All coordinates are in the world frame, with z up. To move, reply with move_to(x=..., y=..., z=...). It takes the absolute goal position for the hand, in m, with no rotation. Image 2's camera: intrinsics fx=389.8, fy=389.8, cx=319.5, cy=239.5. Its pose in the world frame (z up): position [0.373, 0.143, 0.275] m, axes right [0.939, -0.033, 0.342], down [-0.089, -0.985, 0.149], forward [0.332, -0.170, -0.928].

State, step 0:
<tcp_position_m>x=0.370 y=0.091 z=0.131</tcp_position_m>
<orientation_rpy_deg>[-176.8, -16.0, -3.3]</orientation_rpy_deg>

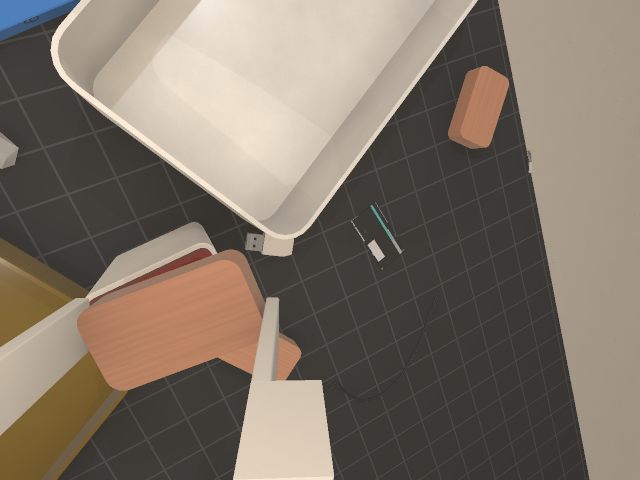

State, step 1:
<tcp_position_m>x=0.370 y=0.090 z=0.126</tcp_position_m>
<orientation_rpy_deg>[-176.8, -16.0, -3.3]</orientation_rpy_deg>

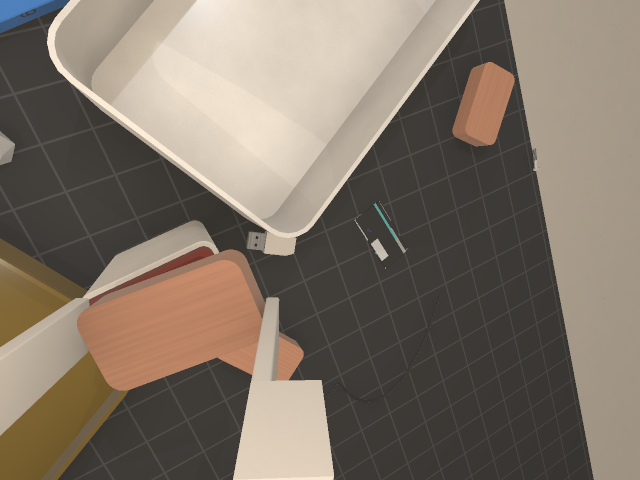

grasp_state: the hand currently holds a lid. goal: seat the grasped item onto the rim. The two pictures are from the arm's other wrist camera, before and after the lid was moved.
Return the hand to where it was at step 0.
move_to(x=0.370, y=0.091, z=0.131)
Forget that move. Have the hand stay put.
move_to(x=0.370, y=0.090, z=0.126)
